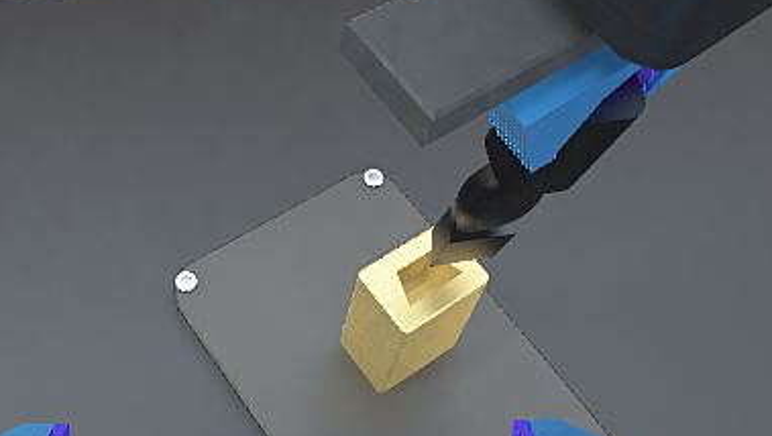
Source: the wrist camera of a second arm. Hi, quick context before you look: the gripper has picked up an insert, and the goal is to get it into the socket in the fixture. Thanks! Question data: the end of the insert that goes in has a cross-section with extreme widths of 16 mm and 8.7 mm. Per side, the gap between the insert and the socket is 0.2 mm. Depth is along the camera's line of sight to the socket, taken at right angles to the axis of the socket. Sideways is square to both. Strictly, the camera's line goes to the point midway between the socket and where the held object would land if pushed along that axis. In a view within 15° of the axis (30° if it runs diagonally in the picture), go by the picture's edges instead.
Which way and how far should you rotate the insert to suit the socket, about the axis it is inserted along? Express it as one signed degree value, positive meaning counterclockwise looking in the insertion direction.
+21.3°
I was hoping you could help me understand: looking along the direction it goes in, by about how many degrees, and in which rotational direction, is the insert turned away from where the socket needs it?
21.3° clockwise
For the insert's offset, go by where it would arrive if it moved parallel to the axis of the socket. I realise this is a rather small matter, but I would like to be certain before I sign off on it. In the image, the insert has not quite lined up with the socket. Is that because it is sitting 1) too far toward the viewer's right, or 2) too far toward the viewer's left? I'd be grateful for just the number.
1
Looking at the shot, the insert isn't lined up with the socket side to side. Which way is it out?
Right
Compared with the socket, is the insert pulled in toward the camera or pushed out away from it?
Pushed out
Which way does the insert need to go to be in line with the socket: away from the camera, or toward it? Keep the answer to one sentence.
It needs to go toward the camera.
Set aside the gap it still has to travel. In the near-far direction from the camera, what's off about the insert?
It's too far from the camera.
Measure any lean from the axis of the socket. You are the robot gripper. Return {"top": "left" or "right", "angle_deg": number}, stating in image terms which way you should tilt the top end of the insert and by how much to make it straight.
{"top": "left", "angle_deg": 9.1}
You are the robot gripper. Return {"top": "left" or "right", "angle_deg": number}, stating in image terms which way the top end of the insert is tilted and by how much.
{"top": "right", "angle_deg": 9.1}
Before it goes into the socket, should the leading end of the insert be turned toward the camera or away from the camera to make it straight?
toward
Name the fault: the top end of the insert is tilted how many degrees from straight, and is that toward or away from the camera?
4.1 degrees toward the camera
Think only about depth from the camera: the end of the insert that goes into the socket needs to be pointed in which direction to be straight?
Toward the camera
